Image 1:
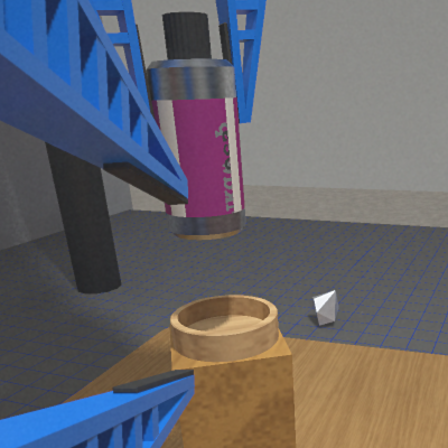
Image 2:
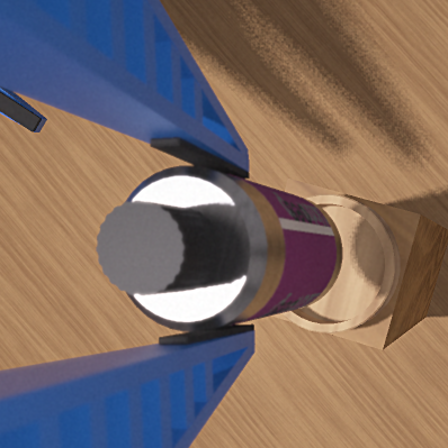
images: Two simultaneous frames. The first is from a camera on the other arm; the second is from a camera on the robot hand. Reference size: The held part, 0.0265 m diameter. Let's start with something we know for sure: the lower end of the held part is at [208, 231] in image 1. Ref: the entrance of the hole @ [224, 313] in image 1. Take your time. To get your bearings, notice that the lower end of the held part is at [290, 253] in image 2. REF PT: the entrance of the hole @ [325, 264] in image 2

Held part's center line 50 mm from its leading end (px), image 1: [190, 68]
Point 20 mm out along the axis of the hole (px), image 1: [219, 260]
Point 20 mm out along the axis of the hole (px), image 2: [304, 265]
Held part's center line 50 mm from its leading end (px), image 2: [188, 249]
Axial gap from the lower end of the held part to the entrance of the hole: 30.8 mm
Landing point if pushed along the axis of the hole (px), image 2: [325, 254]
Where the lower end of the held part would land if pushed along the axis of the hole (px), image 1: [216, 314]

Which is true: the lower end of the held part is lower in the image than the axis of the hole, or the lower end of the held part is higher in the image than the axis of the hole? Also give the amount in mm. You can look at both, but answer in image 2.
Higher, 2.9 mm

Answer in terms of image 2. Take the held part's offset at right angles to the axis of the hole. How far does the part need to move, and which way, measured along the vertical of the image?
2.9 mm toward the bottom

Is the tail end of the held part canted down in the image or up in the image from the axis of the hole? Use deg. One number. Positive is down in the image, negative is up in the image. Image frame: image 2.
0

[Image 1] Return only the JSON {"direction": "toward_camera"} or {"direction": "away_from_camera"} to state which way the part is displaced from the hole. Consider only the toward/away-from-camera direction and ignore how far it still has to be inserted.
{"direction": "toward_camera"}

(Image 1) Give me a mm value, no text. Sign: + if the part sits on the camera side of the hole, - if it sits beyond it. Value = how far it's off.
0.9
